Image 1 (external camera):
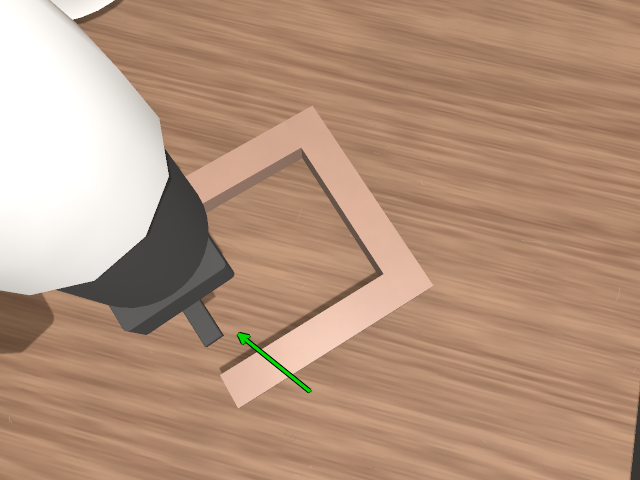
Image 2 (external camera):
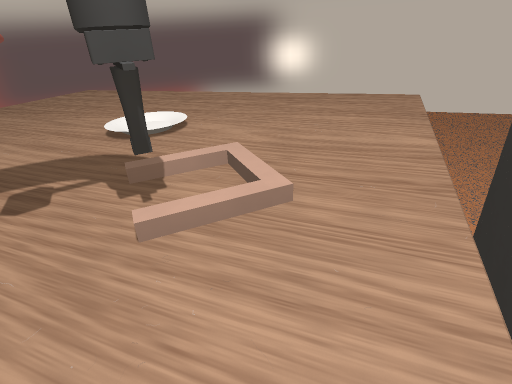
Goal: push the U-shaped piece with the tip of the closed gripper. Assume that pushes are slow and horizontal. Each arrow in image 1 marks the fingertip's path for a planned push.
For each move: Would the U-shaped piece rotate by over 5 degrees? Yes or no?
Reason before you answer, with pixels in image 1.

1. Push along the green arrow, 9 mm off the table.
Center of mass: (299, 237)
Path: (309, 390) to (239, 334)
Looking along the push, its line passes 85 mm left of the center of mass.
Pushing on the left turns it clockwise.
Answer: Yes
